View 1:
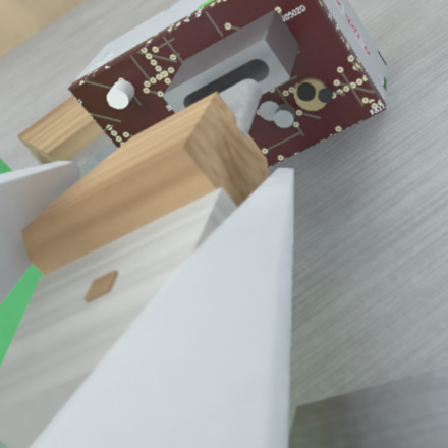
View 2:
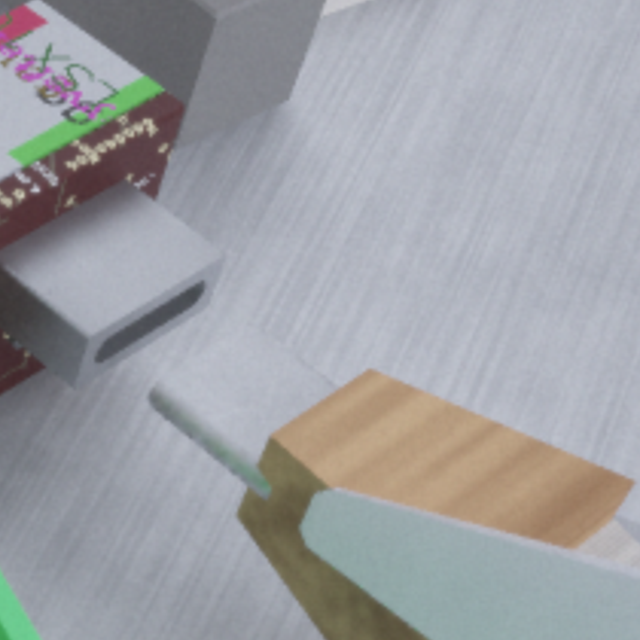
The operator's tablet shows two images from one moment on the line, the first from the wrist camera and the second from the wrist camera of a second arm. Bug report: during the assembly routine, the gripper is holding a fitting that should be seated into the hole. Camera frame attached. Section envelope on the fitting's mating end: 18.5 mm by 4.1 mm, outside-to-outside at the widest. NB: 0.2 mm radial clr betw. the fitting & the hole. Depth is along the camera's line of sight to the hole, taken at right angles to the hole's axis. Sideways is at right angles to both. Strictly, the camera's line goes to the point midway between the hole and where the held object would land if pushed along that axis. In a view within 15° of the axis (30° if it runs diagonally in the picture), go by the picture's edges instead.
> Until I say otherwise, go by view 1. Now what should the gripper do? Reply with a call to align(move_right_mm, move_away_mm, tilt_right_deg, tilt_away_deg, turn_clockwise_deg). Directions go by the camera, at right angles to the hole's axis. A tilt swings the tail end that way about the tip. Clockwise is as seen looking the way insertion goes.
align(-0.2, 0.0, 0, 0, 0)
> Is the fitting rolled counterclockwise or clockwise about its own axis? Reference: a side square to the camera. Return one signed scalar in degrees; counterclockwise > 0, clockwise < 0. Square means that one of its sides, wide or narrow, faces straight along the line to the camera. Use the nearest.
-34
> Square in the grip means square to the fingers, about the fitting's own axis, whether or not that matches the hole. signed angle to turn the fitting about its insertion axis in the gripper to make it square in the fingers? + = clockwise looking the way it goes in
+31°
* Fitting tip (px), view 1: [218, 105]
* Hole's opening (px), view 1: [225, 87]
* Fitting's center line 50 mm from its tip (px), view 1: [136, 288]
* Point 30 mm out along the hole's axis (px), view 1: [188, 169]
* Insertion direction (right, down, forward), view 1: [0.03, -0.51, 0.86]
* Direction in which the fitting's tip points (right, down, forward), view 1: [0.03, -0.51, 0.86]
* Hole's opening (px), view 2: [150, 322]
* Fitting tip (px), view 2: [200, 361]
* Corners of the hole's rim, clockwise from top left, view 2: [100, 342], [208, 275], [199, 302], [91, 368]
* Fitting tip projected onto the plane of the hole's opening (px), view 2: [151, 322]
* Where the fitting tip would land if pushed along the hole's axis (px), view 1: [226, 87]
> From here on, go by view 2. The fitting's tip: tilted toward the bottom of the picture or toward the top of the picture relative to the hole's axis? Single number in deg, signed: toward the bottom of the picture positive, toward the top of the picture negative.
0
